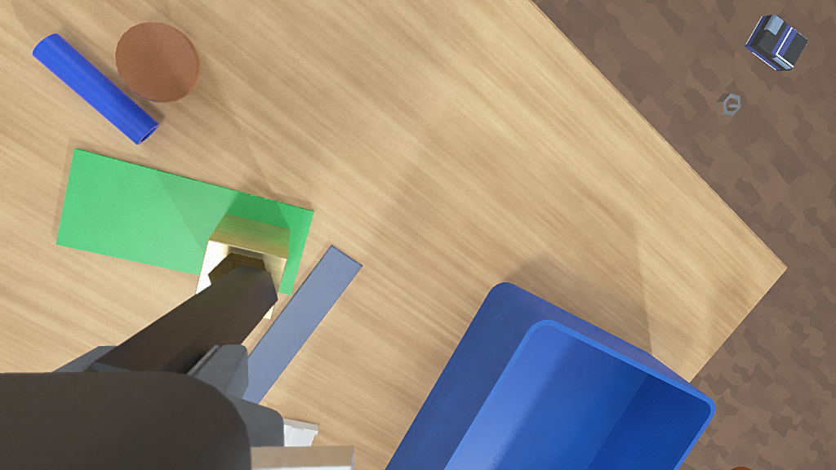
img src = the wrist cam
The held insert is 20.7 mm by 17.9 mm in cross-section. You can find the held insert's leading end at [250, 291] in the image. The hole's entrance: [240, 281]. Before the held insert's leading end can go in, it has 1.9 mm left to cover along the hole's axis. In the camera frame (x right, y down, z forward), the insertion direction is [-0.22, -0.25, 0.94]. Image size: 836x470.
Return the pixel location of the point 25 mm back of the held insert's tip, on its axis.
[228, 310]
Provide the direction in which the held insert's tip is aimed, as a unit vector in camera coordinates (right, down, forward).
[-0.05, -0.13, 0.99]
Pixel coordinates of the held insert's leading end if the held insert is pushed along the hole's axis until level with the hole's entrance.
[250, 289]
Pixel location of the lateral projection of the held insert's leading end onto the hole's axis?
[239, 283]
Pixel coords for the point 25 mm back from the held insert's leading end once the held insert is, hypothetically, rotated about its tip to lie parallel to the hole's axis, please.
[242, 319]
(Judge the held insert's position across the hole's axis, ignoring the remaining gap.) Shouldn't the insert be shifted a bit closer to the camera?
Yes
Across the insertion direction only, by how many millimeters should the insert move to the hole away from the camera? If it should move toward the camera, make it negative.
-2 mm
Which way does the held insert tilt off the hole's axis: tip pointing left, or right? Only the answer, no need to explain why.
Right
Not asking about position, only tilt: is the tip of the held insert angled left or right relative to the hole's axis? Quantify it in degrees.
11° right
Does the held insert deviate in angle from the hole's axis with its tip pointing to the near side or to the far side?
Far side
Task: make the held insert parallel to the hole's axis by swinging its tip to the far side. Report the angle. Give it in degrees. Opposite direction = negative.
-4
